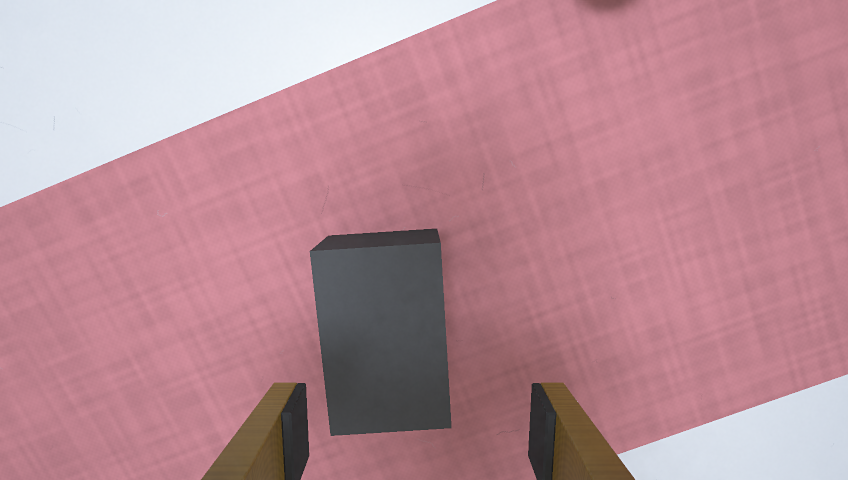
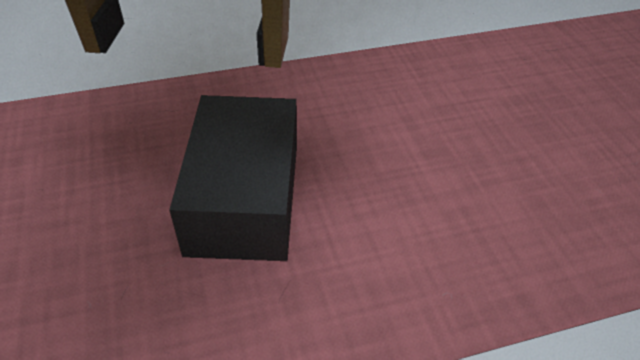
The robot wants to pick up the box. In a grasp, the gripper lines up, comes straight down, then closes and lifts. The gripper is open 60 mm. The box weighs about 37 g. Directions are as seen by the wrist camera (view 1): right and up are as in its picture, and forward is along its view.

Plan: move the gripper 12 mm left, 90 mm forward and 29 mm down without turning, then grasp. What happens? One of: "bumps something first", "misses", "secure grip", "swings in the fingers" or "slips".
secure grip

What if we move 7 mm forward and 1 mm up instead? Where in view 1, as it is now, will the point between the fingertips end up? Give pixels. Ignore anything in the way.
(419, 406)

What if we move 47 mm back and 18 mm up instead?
(415, 423)

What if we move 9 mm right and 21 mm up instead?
(453, 343)

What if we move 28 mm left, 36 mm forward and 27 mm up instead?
(339, 300)

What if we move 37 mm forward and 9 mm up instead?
(420, 352)

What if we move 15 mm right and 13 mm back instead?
(479, 440)

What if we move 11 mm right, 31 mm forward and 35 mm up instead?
(451, 279)
